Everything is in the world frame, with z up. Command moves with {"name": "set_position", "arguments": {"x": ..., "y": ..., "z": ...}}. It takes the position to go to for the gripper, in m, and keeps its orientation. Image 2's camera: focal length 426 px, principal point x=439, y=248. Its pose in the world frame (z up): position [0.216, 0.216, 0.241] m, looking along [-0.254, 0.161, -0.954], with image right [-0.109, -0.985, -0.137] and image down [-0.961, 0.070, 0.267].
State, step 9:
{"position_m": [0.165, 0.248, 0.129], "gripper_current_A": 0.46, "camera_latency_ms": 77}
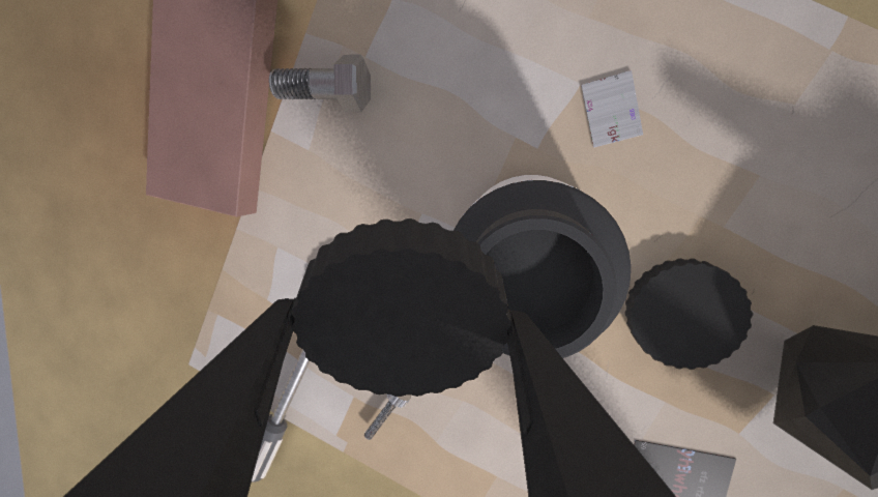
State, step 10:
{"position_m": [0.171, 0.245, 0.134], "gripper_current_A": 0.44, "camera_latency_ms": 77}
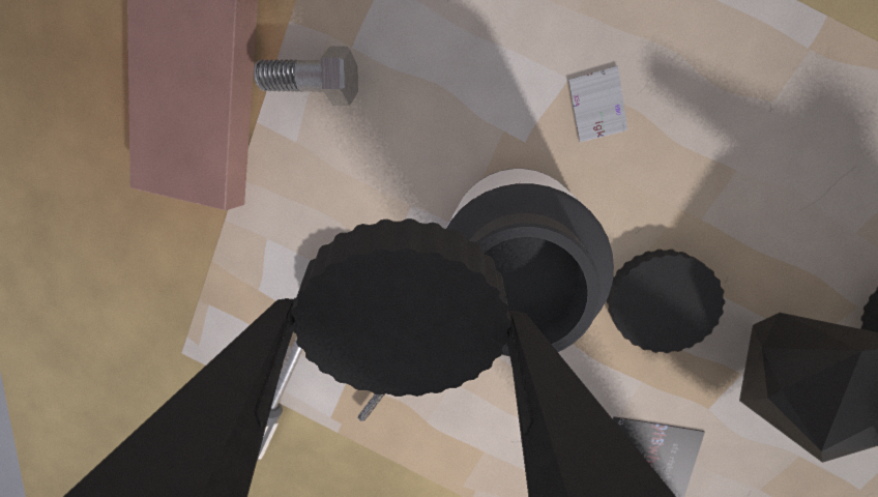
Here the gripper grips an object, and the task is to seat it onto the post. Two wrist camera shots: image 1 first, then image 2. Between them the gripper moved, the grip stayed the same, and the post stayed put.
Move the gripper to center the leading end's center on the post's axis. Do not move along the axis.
{"name": "set_position", "arguments": {"x": 0.158, "y": 0.210, "z": 0.134}}

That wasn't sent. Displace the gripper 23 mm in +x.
{"name": "set_position", "arguments": {"x": 0.194, "y": 0.245, "z": 0.134}}

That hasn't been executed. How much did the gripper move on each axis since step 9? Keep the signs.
[0.006, -0.003, 0.005]
